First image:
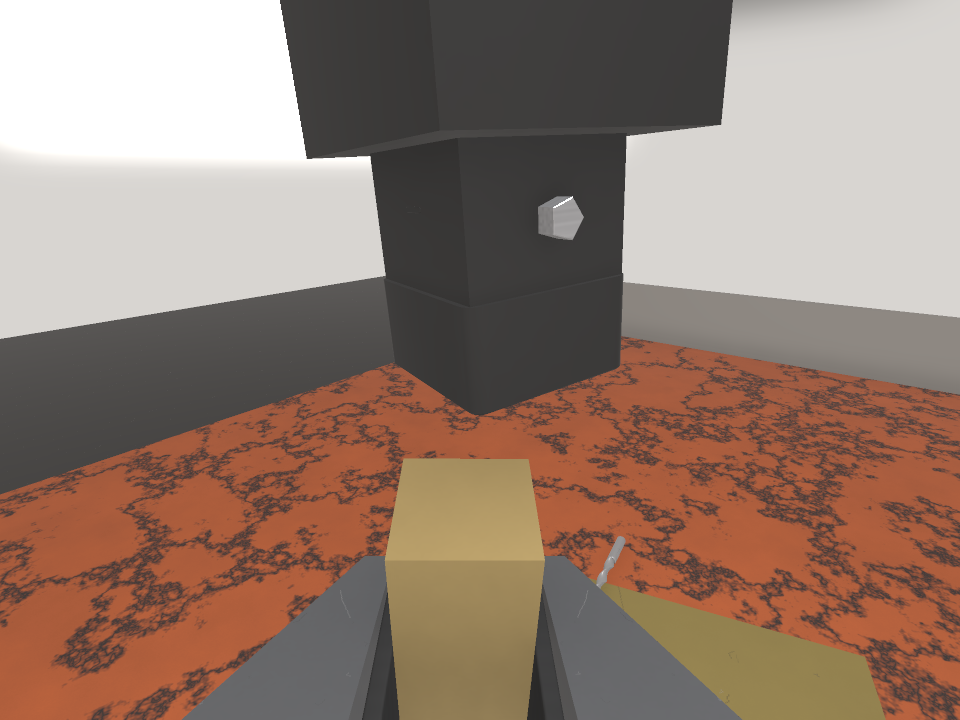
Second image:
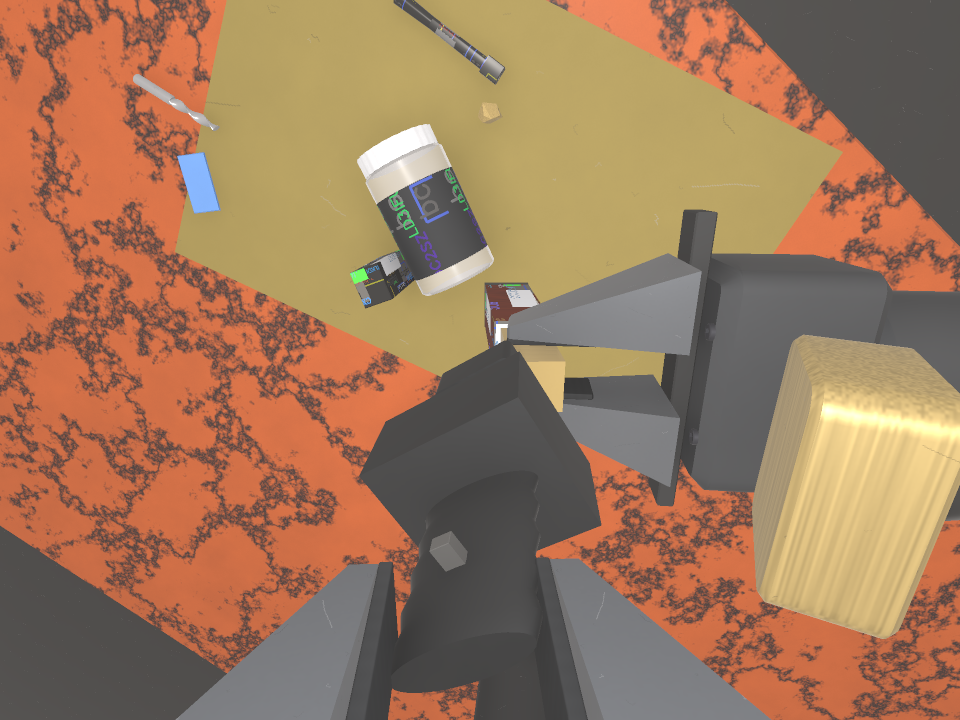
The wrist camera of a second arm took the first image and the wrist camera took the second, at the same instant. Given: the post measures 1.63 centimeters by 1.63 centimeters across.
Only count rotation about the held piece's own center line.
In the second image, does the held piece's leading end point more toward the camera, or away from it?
Away
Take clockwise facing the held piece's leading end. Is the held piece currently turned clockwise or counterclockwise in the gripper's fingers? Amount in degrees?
32 deg clockwise
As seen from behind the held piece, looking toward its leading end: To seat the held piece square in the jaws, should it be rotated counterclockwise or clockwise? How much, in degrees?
32 deg clockwise
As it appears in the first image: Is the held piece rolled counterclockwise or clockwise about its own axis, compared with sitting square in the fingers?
Counterclockwise
